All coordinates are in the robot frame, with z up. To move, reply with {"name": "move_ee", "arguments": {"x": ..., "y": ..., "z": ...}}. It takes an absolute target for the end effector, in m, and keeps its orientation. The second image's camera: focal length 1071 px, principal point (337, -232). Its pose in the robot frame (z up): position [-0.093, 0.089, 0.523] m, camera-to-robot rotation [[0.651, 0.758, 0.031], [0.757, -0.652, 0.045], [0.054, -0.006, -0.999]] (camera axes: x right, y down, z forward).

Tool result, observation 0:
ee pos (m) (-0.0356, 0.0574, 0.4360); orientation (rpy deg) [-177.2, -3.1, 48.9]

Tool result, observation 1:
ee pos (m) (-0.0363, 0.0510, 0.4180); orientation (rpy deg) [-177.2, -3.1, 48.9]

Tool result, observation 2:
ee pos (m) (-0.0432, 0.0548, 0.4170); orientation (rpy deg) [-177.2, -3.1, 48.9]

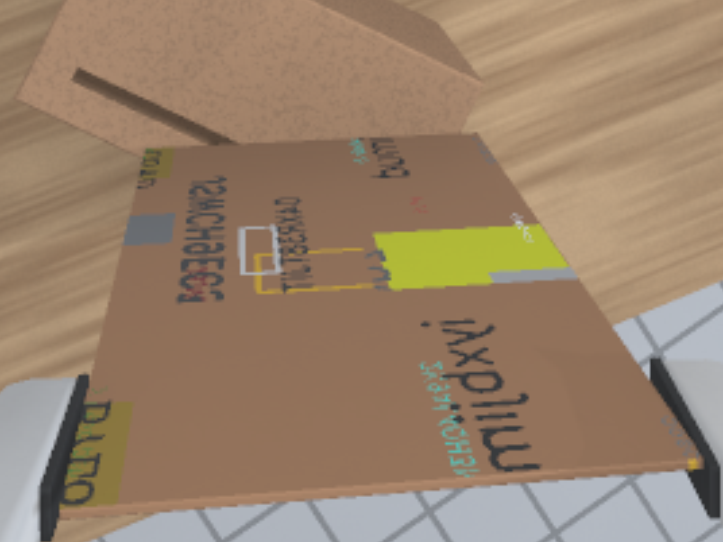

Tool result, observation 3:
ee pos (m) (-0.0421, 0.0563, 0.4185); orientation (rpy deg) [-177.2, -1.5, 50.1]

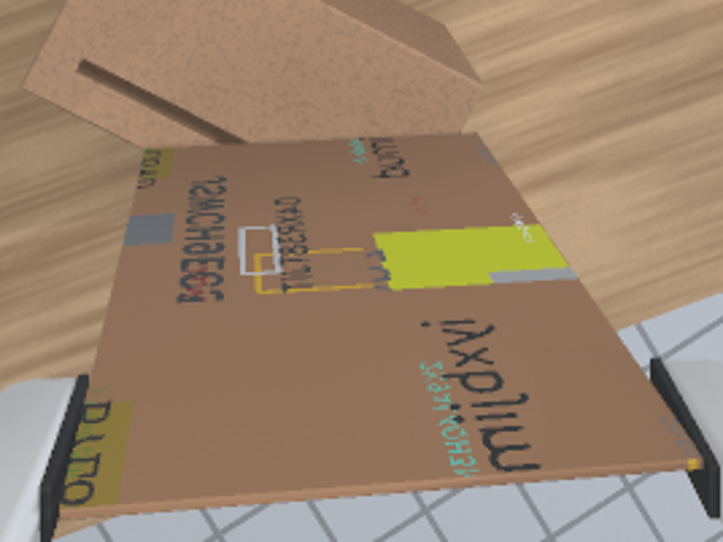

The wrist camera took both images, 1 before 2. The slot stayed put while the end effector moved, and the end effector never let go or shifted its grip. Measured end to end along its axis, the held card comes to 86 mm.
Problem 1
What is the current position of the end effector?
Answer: (-0.0421, 0.0563, 0.4185)
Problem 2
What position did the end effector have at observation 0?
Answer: (-0.0356, 0.0574, 0.4360)
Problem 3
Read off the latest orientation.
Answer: [-177.2, -1.5, 50.1]
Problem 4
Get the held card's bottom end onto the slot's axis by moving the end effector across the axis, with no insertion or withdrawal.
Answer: {"name": "move_ee", "arguments": {"x": -0.0508, "y": 0.0457, "z": 0.4185}}
